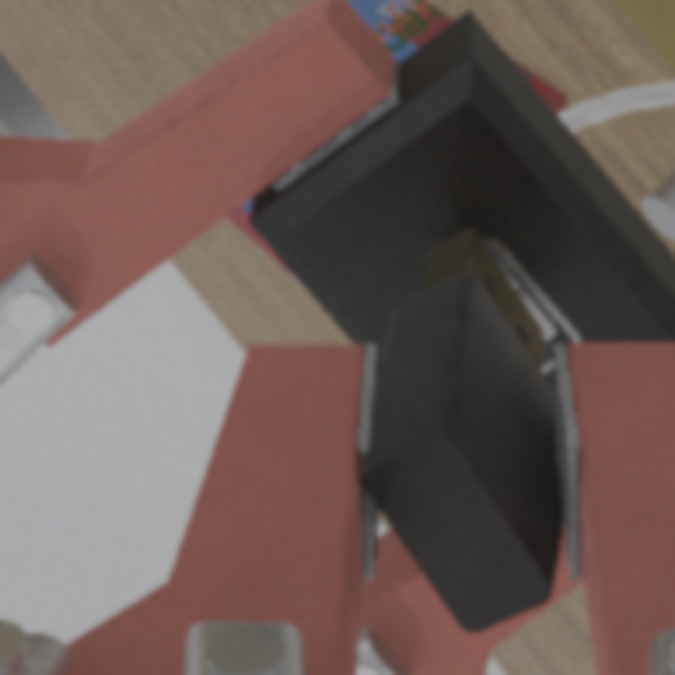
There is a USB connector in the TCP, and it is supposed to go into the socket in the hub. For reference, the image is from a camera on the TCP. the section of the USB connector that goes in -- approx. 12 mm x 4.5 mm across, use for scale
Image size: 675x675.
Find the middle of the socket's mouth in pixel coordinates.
(512, 308)

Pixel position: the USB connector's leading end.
(488, 289)

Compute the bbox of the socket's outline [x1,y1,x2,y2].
[447, 242, 577, 373]

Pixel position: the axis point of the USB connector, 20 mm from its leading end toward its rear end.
(472, 413)

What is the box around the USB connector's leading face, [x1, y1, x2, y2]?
[432, 225, 545, 352]

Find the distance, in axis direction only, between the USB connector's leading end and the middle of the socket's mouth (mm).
2.4

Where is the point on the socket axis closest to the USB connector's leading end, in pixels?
(513, 321)

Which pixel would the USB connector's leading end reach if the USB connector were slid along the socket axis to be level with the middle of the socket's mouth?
(488, 277)

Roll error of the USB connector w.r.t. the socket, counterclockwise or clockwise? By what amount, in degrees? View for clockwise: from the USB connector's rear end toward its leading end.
6° clockwise

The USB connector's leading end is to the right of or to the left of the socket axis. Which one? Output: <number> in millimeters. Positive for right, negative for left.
-2.0

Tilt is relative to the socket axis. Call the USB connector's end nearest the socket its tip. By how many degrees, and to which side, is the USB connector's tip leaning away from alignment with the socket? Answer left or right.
6 degrees, right

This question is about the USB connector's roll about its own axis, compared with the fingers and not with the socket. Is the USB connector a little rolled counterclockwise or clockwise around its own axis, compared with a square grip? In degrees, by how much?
31° counterclockwise

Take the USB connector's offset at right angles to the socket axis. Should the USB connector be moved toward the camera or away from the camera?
away from the camera

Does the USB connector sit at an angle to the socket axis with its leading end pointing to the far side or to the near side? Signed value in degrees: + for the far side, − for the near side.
-1

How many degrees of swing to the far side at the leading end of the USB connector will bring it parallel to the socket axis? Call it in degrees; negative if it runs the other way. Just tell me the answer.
1
